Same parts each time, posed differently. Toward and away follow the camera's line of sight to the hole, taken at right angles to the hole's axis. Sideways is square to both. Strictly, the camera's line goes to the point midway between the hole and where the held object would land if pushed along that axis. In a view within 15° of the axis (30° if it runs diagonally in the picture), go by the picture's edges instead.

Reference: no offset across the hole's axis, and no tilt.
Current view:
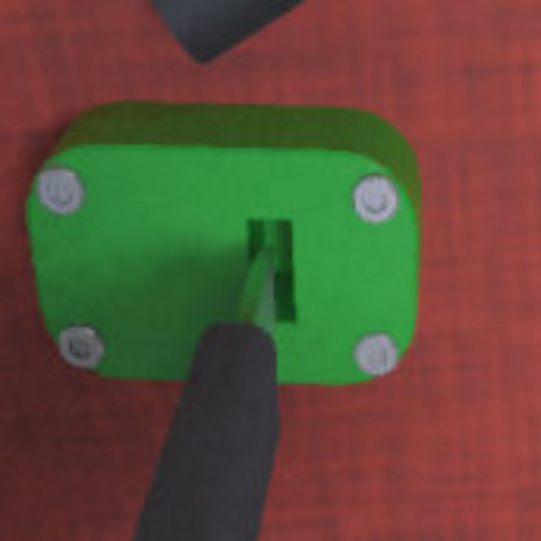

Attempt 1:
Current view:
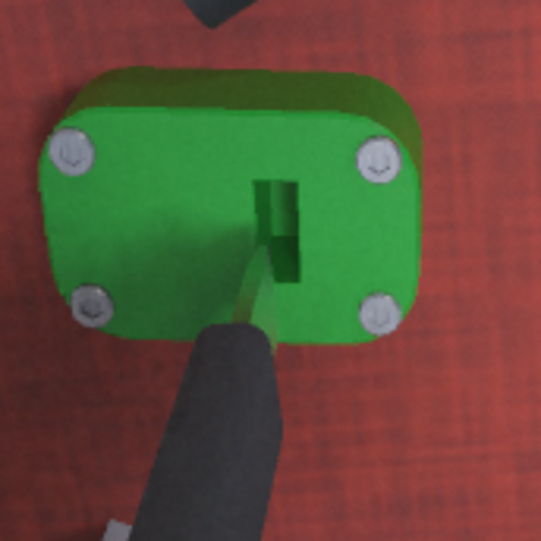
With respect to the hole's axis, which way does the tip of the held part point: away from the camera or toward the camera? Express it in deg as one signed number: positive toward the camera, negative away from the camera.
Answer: 0
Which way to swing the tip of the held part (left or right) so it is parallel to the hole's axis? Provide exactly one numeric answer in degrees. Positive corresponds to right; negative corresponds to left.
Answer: 0
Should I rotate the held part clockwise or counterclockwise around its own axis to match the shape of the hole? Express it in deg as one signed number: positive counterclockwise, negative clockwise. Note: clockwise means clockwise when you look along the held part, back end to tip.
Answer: -5
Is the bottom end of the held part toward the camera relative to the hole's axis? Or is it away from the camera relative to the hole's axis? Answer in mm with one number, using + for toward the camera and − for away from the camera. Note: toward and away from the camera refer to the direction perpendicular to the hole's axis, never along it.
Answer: -2.2
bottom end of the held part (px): [269, 281]
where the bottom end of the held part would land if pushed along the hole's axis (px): [277, 249]

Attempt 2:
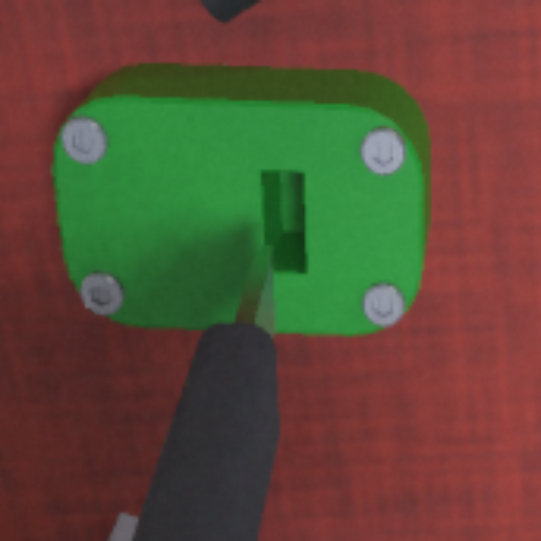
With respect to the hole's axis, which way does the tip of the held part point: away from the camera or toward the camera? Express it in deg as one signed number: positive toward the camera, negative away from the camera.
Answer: 1
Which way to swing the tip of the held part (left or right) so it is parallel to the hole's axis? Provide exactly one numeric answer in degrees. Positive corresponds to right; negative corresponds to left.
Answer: 2
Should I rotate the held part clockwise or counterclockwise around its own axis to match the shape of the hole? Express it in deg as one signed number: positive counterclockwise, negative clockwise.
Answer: 0
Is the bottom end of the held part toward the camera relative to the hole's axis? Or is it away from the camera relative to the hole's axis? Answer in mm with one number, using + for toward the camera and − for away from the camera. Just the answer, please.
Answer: -2.2
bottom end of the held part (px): [269, 281]
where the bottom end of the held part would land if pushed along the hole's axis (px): [285, 240]

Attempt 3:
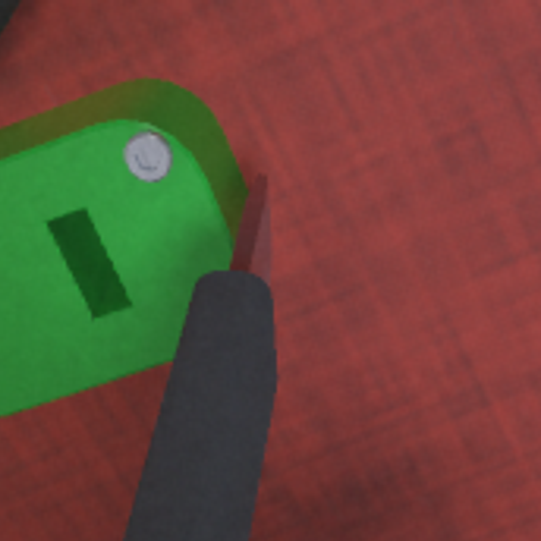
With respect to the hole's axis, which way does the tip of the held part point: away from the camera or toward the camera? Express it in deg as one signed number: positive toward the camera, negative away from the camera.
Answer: 5
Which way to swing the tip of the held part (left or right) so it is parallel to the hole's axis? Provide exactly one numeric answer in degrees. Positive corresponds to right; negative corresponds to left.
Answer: 2
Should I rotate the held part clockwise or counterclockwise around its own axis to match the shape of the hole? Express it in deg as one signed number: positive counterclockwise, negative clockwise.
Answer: 20
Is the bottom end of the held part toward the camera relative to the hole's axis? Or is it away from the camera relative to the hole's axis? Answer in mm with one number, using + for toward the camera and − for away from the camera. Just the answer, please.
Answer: 19.3
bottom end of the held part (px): [265, 211]
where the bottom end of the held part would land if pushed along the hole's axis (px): [268, 200]

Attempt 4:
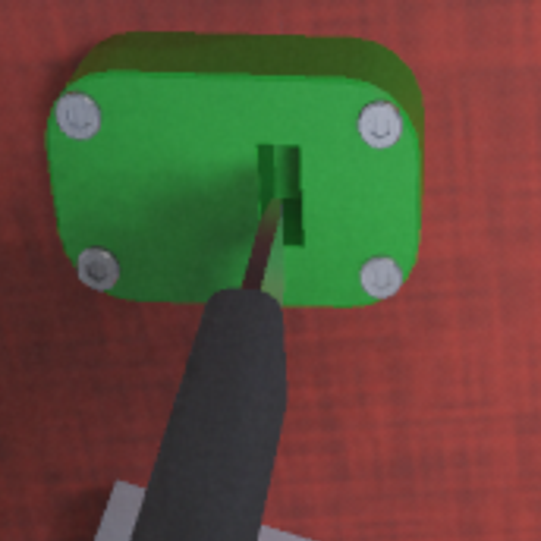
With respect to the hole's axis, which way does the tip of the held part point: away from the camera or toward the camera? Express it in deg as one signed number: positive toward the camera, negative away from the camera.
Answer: 2
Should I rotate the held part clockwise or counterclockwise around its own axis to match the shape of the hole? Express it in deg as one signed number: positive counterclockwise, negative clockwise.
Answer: 0
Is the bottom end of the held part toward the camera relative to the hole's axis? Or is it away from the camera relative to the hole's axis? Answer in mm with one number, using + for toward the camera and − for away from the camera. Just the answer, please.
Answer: 2.3
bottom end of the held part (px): [278, 235]
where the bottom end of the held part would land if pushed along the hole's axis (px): [292, 184]

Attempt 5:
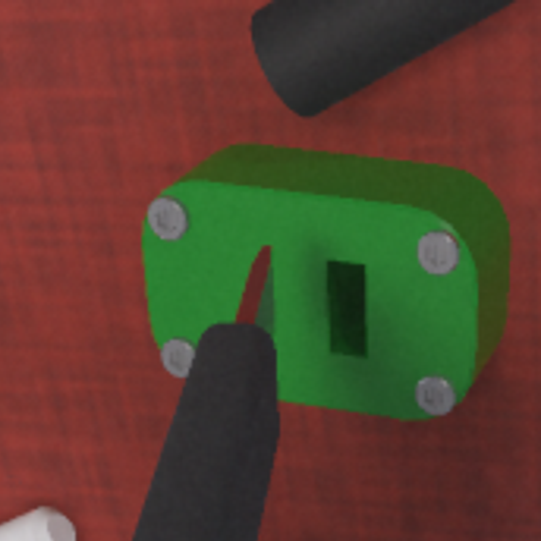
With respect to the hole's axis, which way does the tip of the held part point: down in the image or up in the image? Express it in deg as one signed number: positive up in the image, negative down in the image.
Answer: 1
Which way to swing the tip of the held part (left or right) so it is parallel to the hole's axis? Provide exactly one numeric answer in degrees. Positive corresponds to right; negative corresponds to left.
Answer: 15
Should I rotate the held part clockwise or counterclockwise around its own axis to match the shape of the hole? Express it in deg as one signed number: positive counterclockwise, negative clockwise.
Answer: 0
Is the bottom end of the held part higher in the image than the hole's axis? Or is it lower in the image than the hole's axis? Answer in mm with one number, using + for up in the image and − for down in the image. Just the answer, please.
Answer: 10.9
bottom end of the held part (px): [269, 281]
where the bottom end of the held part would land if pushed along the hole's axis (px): [319, 233]

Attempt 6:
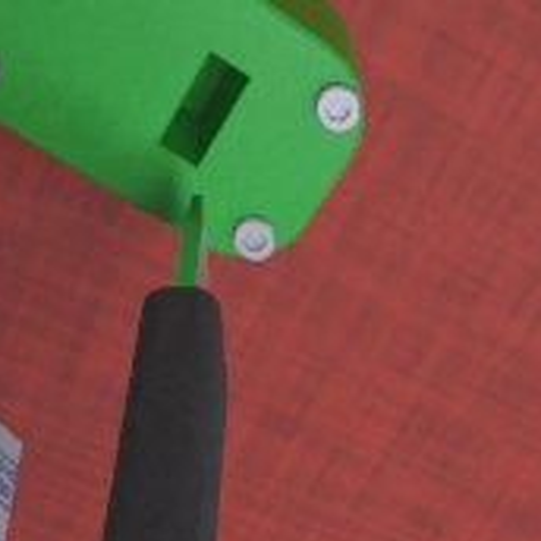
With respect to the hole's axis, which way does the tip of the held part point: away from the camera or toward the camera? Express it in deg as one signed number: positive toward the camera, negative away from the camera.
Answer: -1
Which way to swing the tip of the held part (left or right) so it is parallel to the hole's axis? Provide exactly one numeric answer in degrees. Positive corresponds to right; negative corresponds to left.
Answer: -2
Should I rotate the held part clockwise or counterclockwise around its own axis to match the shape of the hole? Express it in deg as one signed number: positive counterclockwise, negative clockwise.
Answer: -34
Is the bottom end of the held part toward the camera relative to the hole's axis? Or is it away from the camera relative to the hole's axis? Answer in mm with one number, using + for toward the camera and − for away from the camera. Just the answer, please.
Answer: -11.1
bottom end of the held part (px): [200, 232]
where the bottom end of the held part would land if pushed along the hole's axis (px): [201, 194]

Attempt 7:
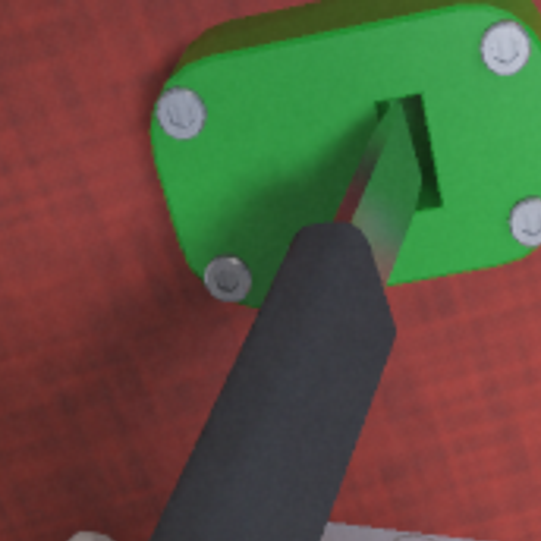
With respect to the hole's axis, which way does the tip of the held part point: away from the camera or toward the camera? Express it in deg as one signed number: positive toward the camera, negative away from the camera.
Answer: 13
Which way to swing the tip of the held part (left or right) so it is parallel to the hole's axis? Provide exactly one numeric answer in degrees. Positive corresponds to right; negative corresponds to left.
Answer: -9
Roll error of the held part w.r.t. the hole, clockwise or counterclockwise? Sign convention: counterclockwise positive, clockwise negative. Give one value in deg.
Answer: 3
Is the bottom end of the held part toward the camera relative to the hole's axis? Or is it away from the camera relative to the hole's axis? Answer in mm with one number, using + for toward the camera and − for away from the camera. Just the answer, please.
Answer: 2.9
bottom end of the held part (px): [407, 142]
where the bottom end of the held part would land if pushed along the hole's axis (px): [408, 131]
